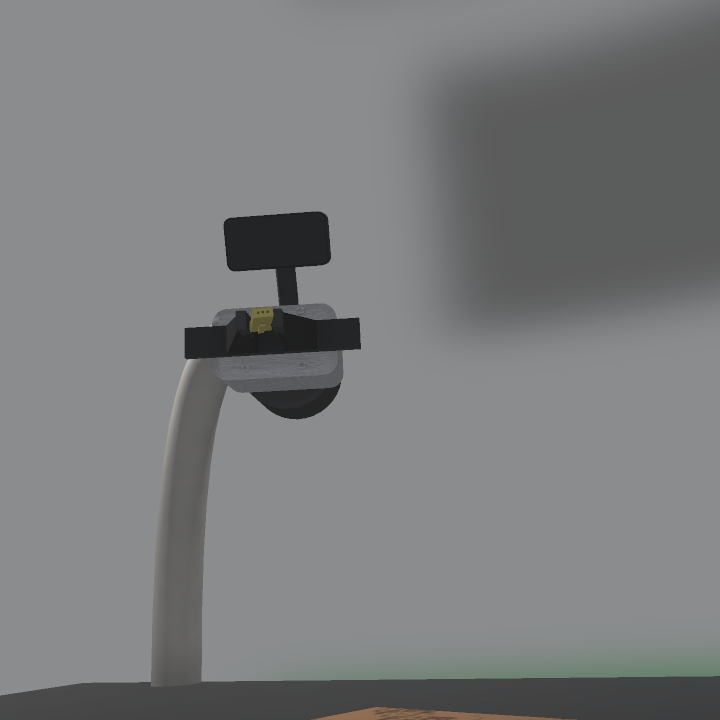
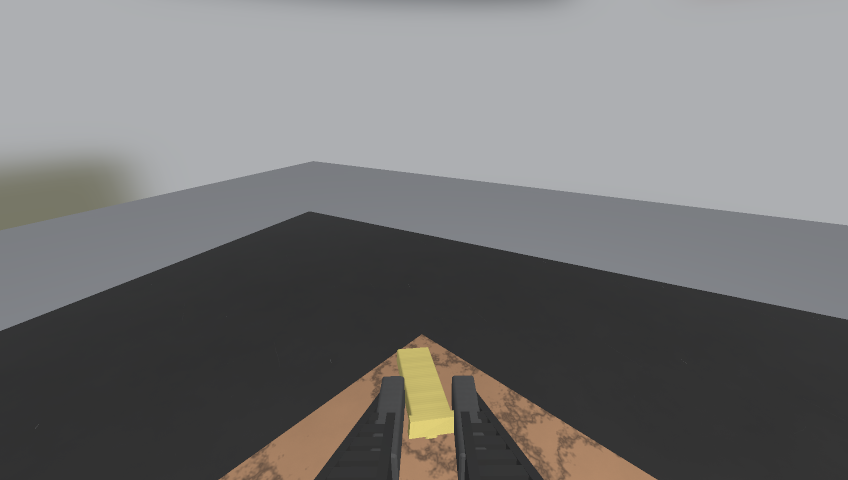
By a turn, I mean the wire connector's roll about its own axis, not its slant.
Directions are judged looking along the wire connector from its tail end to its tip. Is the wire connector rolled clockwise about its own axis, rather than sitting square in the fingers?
yes

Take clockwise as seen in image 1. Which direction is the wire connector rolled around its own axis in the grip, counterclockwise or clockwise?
counterclockwise

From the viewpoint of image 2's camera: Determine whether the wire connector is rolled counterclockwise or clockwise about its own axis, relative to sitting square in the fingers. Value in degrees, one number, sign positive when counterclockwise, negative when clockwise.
-6
